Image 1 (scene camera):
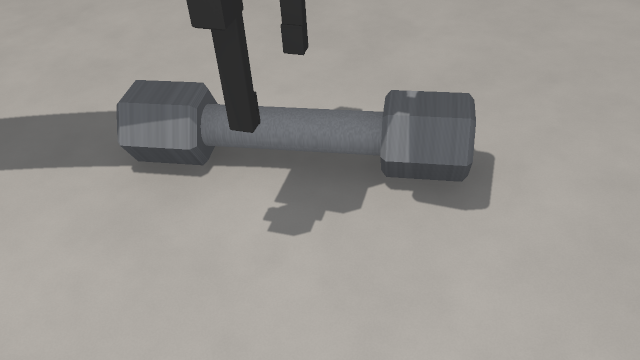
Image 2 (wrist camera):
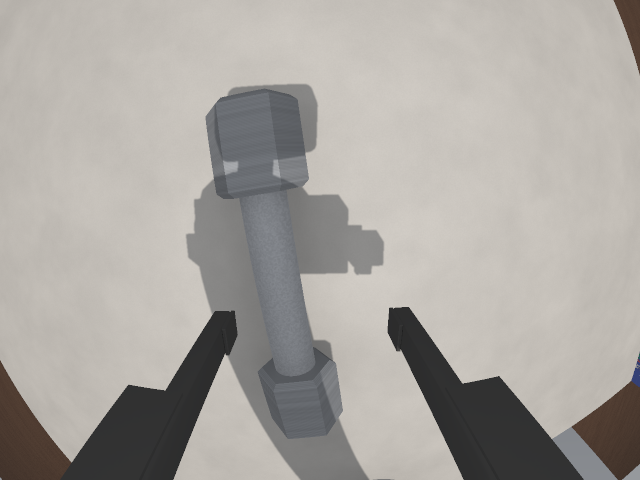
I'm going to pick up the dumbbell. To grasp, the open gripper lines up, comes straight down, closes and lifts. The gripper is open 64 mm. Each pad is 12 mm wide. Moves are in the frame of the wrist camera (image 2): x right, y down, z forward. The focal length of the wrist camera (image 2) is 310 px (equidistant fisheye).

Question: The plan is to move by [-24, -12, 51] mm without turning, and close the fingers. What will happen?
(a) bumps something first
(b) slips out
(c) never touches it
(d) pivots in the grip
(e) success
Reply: e

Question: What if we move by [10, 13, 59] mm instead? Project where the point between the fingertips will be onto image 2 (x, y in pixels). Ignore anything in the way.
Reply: [331, 317]

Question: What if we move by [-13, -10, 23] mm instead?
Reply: [287, 289]
